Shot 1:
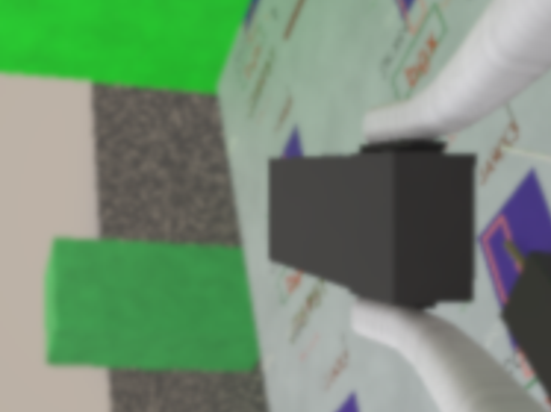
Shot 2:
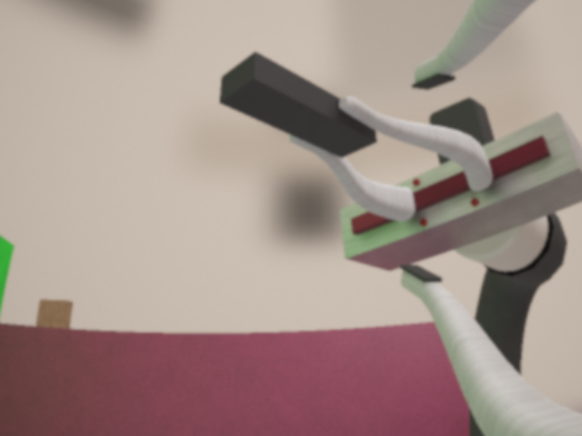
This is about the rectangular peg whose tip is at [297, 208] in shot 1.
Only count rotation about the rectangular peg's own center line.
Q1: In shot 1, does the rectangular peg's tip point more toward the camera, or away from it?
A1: away

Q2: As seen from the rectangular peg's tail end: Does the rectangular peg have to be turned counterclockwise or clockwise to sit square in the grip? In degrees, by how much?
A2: clockwise, 4.0°

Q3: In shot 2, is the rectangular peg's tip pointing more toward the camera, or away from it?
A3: toward

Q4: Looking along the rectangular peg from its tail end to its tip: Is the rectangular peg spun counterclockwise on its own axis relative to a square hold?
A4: yes
